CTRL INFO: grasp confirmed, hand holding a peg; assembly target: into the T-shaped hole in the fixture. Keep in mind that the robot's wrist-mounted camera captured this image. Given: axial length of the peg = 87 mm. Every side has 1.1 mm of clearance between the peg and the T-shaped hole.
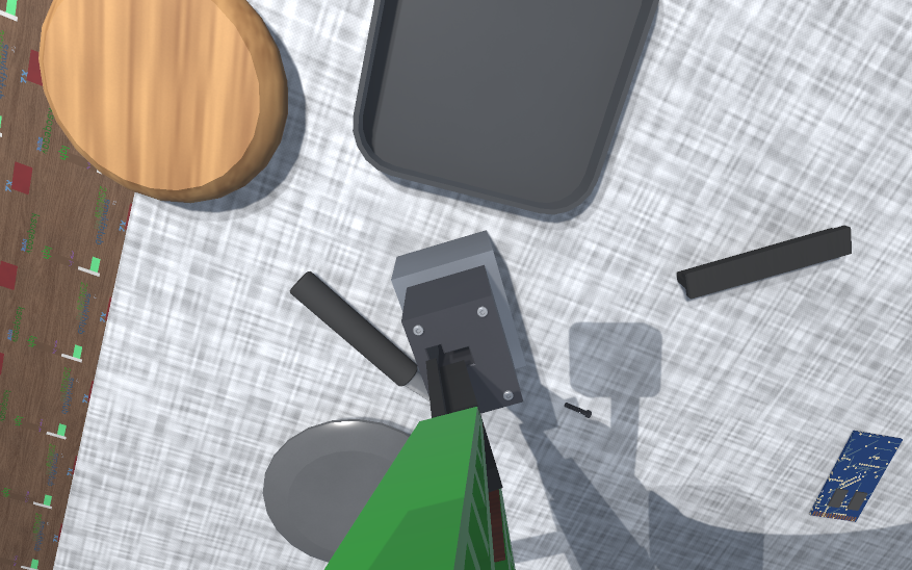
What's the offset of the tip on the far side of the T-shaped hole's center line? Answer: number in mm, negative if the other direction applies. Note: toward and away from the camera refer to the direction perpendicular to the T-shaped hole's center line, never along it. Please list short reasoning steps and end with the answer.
Tip at [448, 371], T-shaped hole at [451, 361]
Gap along the axis ≈ 5.4 mm
Pushed straight in, it lands at [448, 365]
Its miss has a component of 3.9 px away from the camera
Scale that way ≈ 2.12 px/mm
Offset = 3.9 / 2.12 = 1.8 mm
So: 1.8
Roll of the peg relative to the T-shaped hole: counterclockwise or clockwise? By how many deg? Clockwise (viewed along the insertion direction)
clockwise, 1°
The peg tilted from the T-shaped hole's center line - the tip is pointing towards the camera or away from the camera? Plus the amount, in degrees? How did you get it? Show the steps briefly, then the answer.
If it were straight, the peg would be seen about 29° from end-on
It's seen about 20° from end-on
Its tail end leans 29 - 20 = 9° towards the camera, so its tip points away from the camera
So: away, 9°
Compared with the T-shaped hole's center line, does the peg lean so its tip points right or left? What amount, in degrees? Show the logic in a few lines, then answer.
Tip at [448, 371]
30 mm back along its center line: [454, 400]
If it were straight, that would be at [449, 412]
The difference has a component of 5.3 px right
At about 2.78 px/mm, that's 5.3 / 2.78 = 1.9 mm
Its tail end leans asin(1.9 / 30) = 4° that way, so its tip points left
So: left, 4°
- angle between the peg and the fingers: 6°
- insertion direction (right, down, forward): [-0.05, -0.35, 0.94]
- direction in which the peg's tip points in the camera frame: [-0.10, -0.20, 0.98]
